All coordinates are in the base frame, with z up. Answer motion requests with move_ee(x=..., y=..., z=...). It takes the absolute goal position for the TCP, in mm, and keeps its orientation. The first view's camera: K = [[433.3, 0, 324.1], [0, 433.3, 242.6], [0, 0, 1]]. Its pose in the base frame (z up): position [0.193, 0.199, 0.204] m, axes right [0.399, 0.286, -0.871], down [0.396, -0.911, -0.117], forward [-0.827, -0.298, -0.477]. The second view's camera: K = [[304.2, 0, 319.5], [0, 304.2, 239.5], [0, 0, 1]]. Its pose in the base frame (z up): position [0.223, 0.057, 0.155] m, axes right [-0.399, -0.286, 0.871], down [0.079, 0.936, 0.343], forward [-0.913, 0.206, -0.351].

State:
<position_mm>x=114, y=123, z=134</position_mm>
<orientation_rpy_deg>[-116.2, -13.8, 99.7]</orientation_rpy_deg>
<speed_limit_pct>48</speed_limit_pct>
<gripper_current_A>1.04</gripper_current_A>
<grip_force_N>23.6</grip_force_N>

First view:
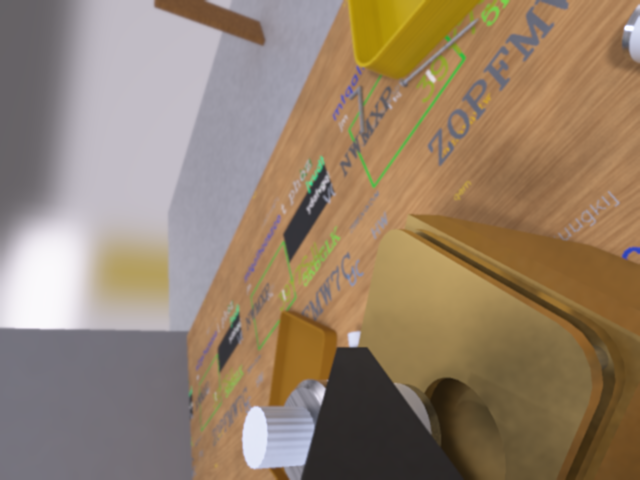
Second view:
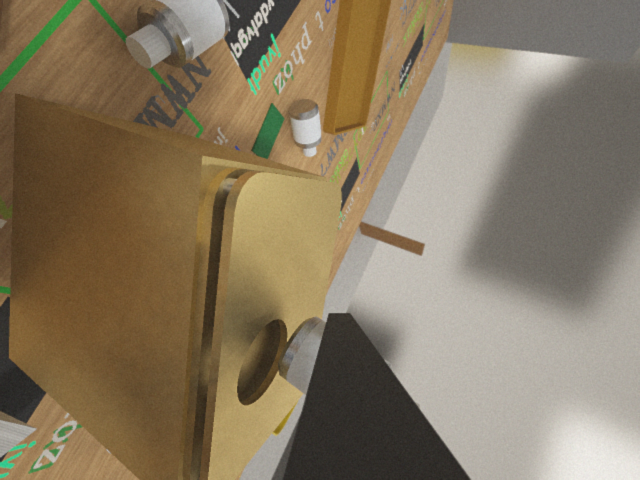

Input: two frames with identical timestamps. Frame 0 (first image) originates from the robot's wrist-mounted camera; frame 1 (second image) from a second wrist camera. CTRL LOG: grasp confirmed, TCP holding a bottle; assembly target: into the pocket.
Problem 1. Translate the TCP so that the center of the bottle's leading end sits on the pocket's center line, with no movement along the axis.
move_ee(x=124, y=129, z=135)
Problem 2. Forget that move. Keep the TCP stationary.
move_ee(x=114, y=123, z=134)
